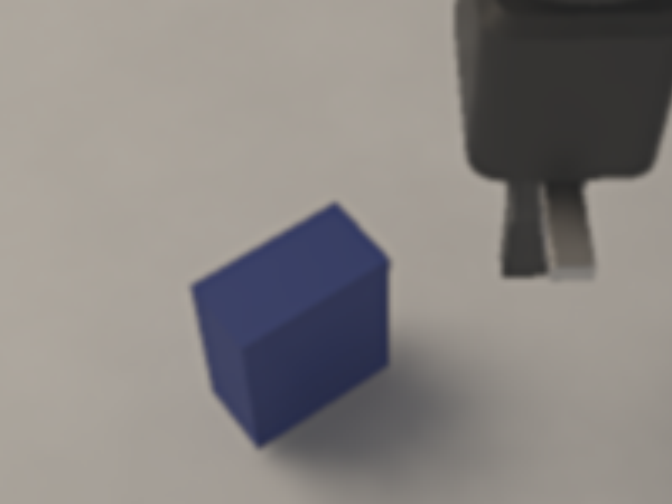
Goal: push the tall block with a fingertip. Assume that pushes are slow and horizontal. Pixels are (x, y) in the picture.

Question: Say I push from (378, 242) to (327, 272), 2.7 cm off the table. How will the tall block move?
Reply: It slides, and turns counterclockwise by about 10° (seen from above).
